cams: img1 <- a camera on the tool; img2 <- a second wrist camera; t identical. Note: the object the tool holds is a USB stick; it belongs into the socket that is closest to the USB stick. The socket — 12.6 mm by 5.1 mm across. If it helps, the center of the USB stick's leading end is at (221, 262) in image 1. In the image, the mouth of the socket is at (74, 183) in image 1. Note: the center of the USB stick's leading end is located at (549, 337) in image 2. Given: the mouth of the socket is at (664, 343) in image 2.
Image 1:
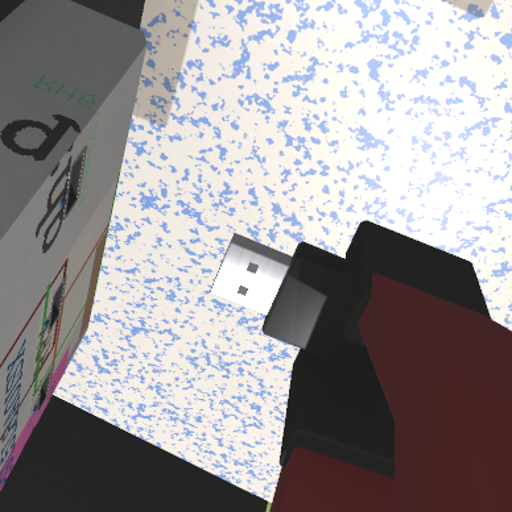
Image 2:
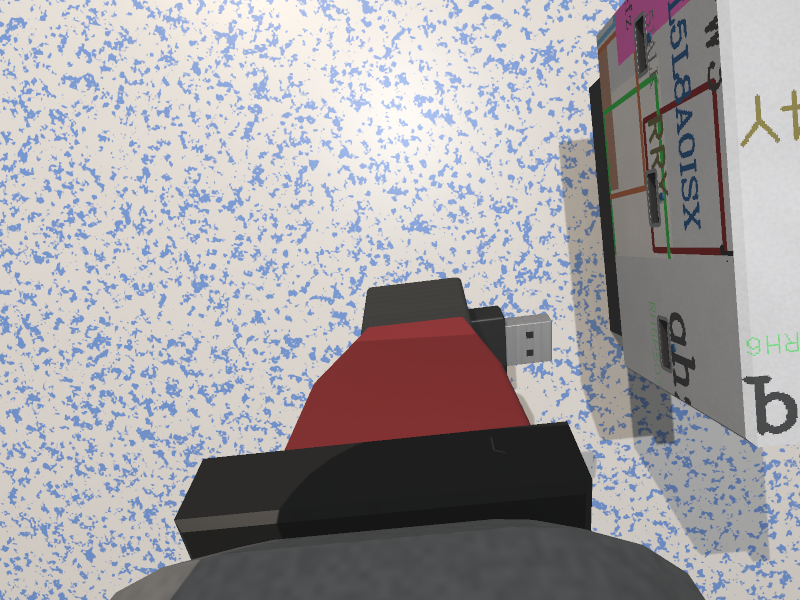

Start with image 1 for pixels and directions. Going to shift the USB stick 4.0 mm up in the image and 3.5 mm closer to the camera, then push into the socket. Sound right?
No. Roll the USB stick 20 degrees counterclockwise, as seen from its back end. Then make that move, and push it straight in.
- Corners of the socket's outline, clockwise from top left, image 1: (84, 149), (77, 198), (65, 216), (72, 167)
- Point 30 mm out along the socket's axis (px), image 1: (233, 244)
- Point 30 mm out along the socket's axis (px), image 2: (548, 356)
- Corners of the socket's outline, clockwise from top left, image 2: (658, 318), (667, 321), (671, 369), (662, 365)
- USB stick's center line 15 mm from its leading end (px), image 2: (492, 343)
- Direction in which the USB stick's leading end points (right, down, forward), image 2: [0.99, -0.12, -0.02]
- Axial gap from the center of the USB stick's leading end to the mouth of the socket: 29.2 mm
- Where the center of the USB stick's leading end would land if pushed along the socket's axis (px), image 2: (664, 324)
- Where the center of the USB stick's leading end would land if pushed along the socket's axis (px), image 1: (70, 205)
